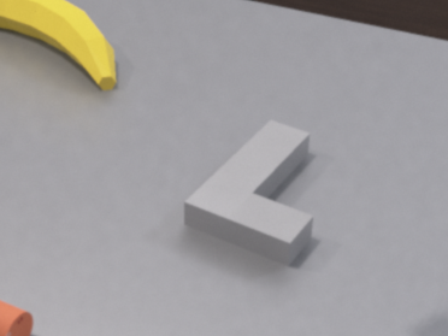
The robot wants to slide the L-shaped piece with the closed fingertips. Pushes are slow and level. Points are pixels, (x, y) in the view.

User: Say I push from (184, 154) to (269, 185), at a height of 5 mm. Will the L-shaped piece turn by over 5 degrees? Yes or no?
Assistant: Yes
